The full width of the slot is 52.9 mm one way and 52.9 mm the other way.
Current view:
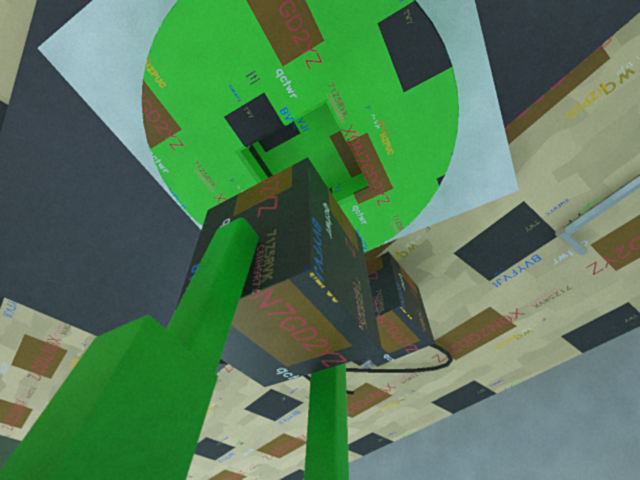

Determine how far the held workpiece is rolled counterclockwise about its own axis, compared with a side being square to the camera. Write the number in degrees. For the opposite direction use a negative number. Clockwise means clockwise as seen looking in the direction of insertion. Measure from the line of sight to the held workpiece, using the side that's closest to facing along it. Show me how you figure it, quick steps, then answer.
Across its leading end, its midline runs from [243, 245] to [337, 201]
Square to the camera, that would run from [231, 222] to [342, 227]
So it's rolled about 34° counterclockwise
So: 34

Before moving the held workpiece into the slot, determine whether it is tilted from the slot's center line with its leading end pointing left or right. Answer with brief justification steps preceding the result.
Leading end at [288, 224]
50 mm back along its center line: [284, 317]
If it were straight, that would be at [274, 307]
The difference has a component of 10.4 px right
At about 2.94 px/mm, that's 10.4 / 2.94 = 3.5 mm
Its rear end leans asin(3.5 / 50) = 4° that way, so its leading end points left
So: Left

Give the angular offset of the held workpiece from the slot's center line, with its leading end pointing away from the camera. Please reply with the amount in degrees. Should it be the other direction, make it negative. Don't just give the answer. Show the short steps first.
Leading end at [288, 224]
50 mm back along its center line: [284, 317]
If it were straight, that would be at [274, 307]
The difference has a component of 9.4 px away from the camera
At about 1.97 px/mm, that's 9.4 / 1.97 = 4.8 mm
Its rear end leans asin(4.8 / 50) = 6° that way, so its leading end points toward the camera
So: -6

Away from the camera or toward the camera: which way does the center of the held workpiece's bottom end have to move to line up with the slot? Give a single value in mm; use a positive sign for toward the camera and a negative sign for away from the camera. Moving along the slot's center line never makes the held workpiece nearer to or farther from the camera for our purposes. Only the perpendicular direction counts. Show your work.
Leading end at [288, 224], slot at [306, 171]
Gap along the axis ≈ 47.8 mm
Pushed straight in, it lands at [295, 177]
Its miss has a component of 7.5 px away from the camera
Scale that way ≈ 1.64 px/mm
Offset = 7.5 / 1.64 = 4.6 mm
So: 4.6
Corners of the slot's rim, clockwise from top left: [239, 152], [326, 103], [369, 188], [290, 224]
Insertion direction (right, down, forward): [0.02, -0.60, 0.80]
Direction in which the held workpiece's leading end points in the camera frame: [-0.03, -0.68, 0.73]
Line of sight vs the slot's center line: 26 degrees
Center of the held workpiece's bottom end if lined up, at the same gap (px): [301, 218]
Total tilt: 7 degrees
